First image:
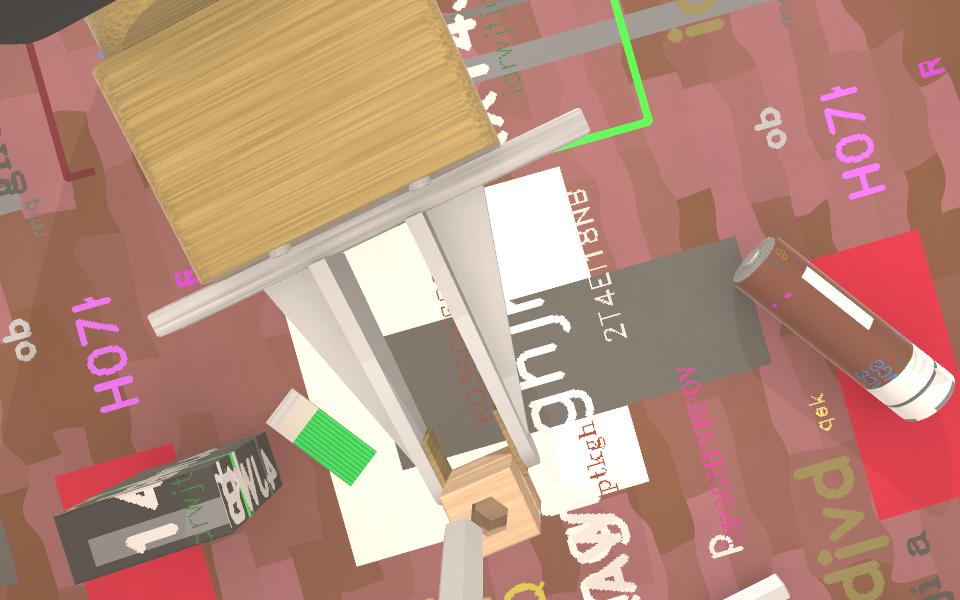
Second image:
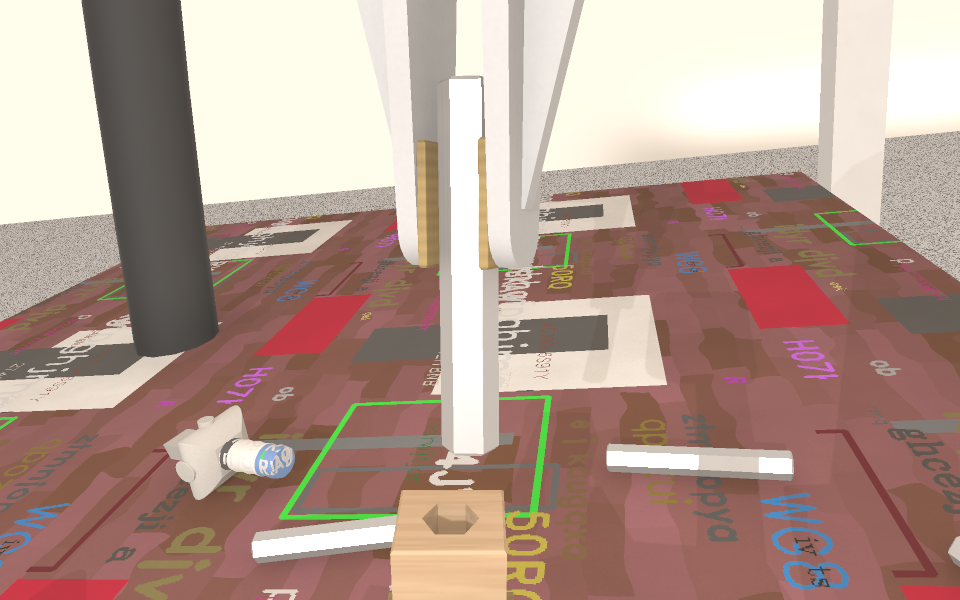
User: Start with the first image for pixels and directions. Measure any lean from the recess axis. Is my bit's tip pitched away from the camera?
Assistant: No.
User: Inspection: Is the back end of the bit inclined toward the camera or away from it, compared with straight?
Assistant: The back end is inclined 9° away from the camera.
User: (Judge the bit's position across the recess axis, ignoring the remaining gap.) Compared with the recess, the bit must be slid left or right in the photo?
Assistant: Right
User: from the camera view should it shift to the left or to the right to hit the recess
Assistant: to the right
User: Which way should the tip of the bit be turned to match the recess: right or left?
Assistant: Right
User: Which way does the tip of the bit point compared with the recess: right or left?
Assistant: Left
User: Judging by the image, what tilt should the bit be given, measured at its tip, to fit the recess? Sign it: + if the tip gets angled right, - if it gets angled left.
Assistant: 8°
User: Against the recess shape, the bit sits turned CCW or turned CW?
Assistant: CW
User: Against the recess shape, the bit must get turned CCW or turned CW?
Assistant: CCW
